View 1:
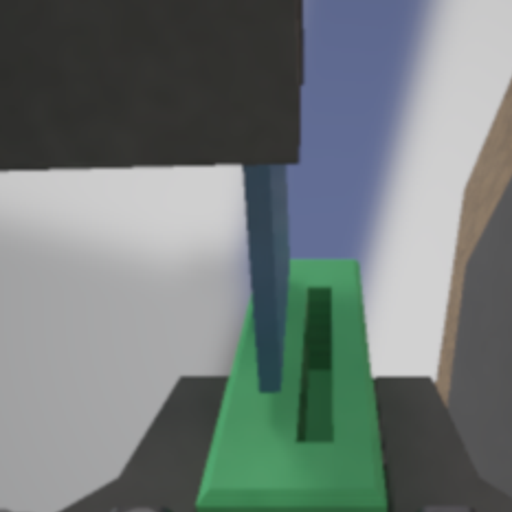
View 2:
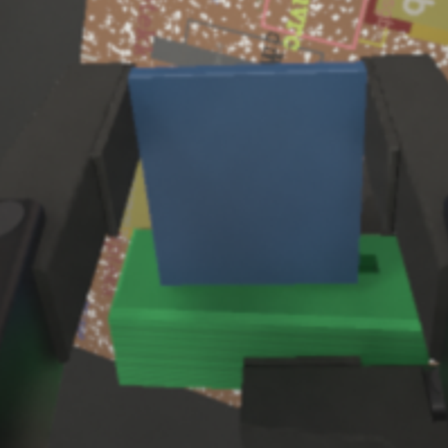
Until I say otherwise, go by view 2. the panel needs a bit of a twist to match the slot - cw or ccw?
cw
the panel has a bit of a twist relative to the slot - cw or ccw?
ccw
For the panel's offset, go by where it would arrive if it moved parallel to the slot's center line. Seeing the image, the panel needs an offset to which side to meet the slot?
The right
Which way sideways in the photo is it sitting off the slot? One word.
left
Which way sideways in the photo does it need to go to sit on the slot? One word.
right
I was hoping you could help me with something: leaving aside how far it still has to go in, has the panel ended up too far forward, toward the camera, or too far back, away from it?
forward
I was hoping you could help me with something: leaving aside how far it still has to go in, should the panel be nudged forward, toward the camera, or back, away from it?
back
